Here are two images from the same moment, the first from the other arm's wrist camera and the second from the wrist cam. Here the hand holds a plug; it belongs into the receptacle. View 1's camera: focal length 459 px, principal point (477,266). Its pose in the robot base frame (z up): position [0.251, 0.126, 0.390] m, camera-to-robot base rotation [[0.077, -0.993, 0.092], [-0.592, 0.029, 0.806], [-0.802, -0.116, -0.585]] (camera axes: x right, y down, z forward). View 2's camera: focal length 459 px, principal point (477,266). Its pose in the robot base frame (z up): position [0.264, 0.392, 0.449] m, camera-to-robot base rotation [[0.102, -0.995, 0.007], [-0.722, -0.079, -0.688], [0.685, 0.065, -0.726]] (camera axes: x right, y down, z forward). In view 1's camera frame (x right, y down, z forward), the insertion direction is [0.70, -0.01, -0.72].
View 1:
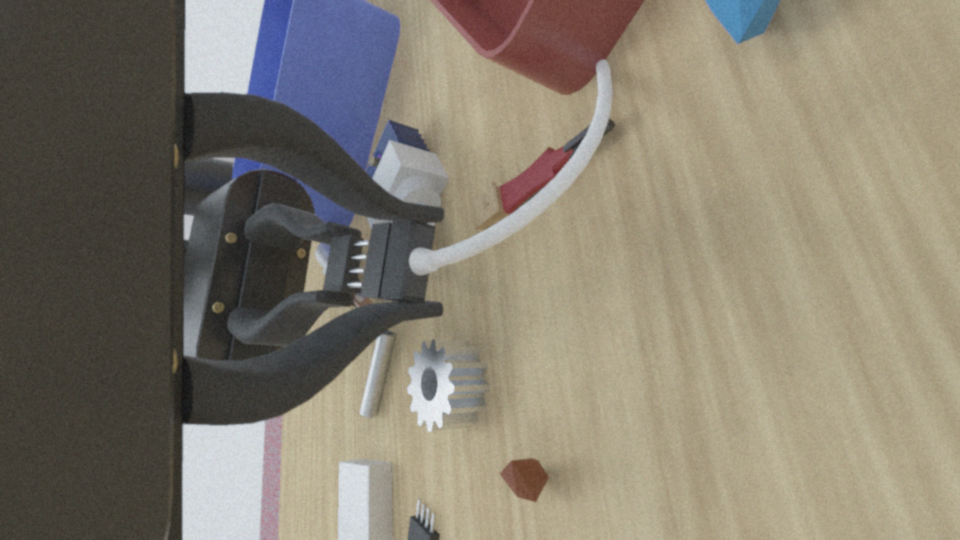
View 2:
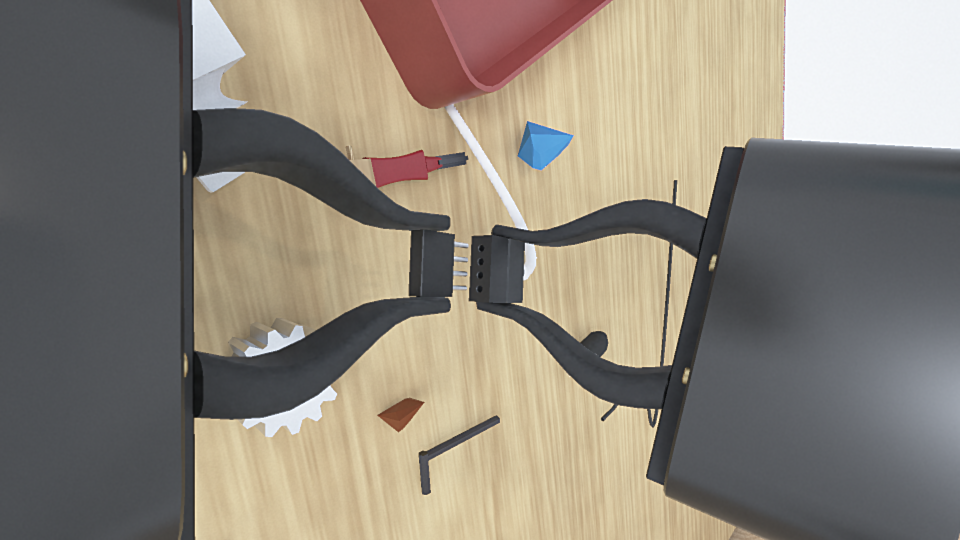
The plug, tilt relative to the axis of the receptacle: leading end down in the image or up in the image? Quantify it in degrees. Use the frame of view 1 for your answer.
Up, 1°
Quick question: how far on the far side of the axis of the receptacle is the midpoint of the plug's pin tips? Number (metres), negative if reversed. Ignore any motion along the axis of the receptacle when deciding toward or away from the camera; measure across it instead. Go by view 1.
0.0002
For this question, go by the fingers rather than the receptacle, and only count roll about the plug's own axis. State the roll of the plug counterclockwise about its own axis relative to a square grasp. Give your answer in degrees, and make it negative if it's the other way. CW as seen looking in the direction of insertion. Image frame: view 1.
0
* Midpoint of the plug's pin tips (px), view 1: (366,263)
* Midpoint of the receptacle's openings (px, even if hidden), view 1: (378,262)
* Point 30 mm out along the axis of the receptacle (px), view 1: (336,264)
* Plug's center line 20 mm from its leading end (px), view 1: (339,265)
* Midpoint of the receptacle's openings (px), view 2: (480,268)
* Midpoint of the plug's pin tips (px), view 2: (465,267)
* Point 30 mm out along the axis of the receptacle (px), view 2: (422,262)
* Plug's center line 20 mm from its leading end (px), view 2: (426,263)
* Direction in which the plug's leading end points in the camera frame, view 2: [0.62, 0.05, 0.78]
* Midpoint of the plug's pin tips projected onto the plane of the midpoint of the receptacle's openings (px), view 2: (479,268)
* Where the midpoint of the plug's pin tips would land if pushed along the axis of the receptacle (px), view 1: (379,263)
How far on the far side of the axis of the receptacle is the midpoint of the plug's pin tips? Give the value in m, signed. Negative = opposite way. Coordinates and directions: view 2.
0.0002
